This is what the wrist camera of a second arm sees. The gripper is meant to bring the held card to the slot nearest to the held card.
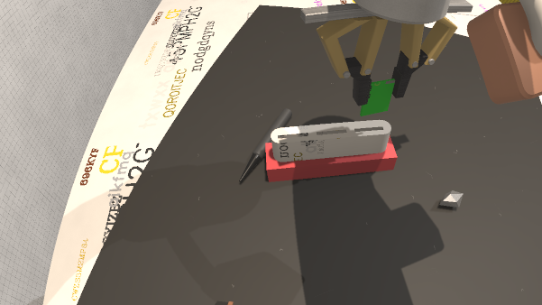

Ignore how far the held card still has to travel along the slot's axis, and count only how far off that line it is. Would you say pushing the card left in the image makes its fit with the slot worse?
No
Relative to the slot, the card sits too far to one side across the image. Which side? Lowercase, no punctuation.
right
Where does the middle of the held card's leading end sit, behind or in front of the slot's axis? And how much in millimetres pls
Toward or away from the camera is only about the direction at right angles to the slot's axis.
In front, 4.4 mm
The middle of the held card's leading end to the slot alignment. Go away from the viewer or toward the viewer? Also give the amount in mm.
Away, 4.4 mm
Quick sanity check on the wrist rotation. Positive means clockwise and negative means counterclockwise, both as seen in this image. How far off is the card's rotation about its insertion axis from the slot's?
-12°
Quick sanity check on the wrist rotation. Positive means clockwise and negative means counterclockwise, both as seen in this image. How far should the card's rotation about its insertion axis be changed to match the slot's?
12°
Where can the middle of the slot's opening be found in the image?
(369, 129)
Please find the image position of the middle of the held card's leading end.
(373, 112)
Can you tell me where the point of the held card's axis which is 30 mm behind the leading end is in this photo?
(380, 83)
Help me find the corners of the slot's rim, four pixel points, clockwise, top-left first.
(354, 128), (382, 126), (383, 129), (355, 131)
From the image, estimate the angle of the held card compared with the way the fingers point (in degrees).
0°
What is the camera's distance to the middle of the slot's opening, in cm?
28.8 cm
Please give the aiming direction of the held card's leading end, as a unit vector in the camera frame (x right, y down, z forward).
[-0.04, 0.60, 0.80]
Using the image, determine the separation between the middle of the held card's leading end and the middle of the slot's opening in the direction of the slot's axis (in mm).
24.1 mm
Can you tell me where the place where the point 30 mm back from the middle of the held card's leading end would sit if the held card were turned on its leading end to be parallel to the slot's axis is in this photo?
(379, 83)
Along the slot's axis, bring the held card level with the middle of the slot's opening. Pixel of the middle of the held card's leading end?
(369, 133)
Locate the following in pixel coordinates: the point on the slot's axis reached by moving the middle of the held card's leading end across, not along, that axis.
(372, 108)
